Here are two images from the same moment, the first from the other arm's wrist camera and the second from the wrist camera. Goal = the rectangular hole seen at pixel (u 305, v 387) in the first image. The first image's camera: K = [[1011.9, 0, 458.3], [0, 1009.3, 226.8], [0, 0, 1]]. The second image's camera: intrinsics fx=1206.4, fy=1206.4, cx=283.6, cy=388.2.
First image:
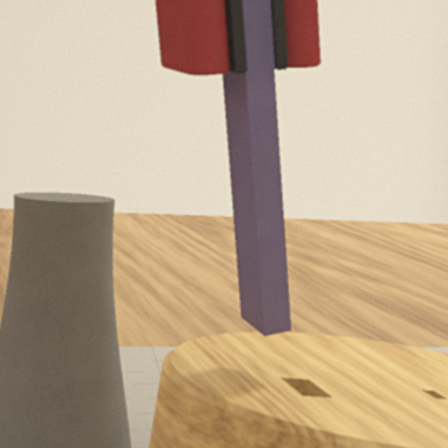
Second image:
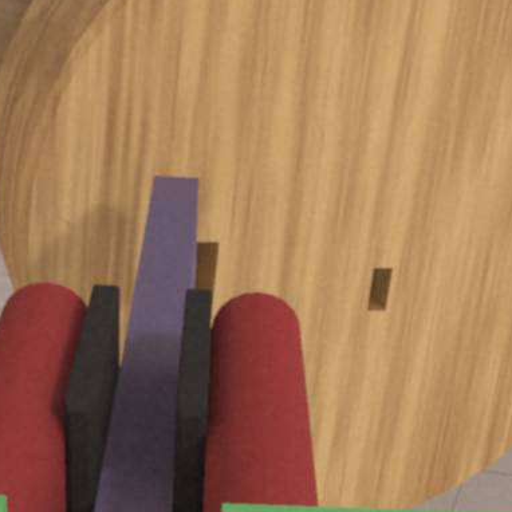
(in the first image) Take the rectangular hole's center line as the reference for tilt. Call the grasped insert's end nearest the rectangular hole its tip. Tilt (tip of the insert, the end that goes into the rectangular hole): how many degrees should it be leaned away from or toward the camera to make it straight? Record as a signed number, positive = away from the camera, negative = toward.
-11°
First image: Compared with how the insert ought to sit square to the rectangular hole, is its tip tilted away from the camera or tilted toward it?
Away from the camera
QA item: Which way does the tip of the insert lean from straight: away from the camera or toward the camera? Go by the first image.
The tip leans 11° away from the camera.
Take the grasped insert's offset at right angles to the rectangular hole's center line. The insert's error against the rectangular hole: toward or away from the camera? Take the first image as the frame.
Away
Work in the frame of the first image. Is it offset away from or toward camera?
Away
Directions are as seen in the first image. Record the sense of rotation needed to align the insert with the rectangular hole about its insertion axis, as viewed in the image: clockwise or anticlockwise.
clockwise
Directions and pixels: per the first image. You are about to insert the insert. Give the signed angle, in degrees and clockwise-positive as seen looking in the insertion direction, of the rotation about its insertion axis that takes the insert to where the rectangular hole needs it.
+4°
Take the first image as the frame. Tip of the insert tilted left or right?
Right
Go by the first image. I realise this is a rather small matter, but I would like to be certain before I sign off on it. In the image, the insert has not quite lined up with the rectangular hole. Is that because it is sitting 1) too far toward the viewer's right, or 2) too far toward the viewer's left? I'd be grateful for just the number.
2
